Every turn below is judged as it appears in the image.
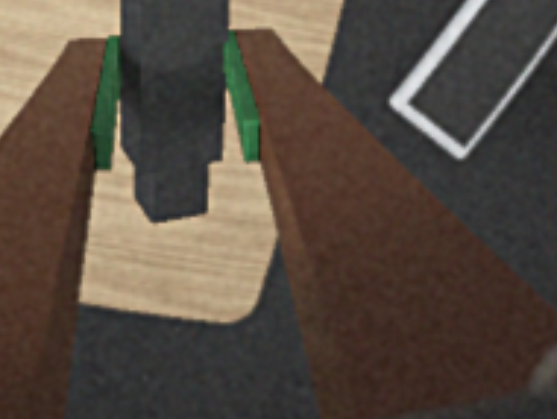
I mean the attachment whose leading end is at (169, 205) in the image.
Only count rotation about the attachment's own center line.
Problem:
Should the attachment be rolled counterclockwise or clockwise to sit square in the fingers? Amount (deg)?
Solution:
clockwise, 20°
